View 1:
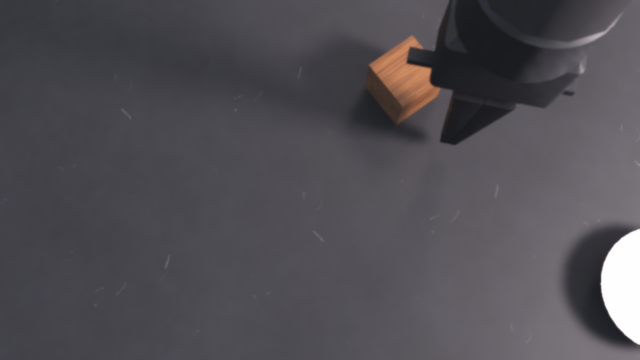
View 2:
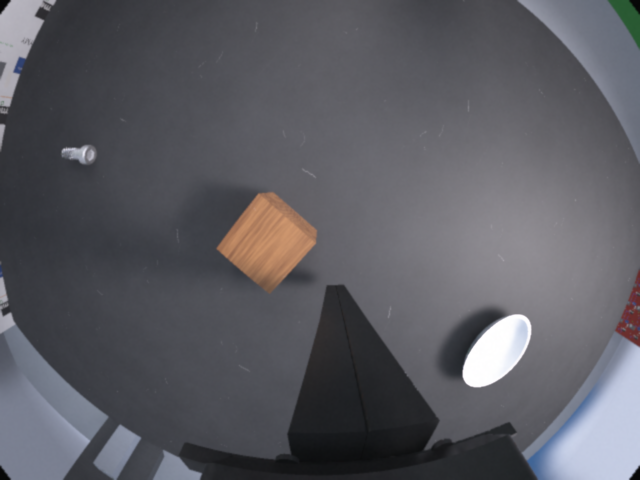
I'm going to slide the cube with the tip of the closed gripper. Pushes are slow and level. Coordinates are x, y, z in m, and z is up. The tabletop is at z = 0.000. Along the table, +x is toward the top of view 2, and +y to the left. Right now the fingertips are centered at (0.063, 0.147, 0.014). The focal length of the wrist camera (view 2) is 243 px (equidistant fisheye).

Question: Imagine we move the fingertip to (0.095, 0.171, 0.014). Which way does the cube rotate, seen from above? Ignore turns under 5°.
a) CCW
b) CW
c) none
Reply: a
